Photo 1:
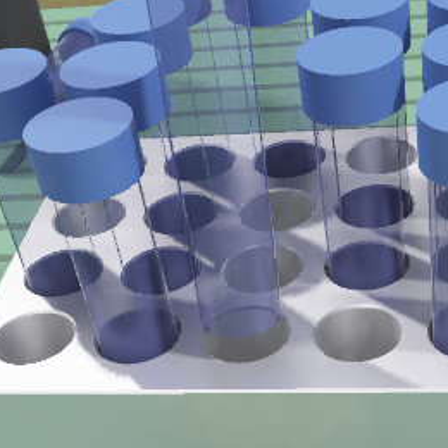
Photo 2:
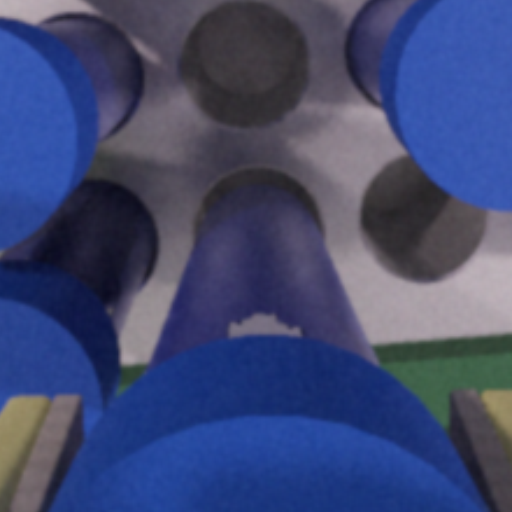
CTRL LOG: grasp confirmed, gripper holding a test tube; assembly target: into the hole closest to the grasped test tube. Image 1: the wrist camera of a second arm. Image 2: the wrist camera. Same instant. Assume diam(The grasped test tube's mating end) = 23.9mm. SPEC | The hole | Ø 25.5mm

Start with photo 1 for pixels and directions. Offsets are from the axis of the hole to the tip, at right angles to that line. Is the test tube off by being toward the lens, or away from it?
Toward the lens, 1.0 mm.
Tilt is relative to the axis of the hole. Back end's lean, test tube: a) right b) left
a
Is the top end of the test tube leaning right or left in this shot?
Right.
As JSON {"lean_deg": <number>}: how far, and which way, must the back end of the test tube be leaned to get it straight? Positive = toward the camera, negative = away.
{"lean_deg": 6}
